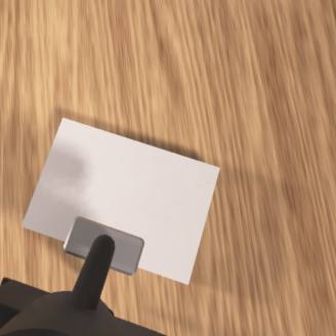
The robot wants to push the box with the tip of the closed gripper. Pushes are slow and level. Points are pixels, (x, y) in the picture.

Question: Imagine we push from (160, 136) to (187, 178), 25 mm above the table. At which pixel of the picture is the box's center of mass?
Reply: (121, 198)

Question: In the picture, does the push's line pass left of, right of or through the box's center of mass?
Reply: Right of it

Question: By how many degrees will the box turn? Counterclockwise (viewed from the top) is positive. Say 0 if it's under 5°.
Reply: -13
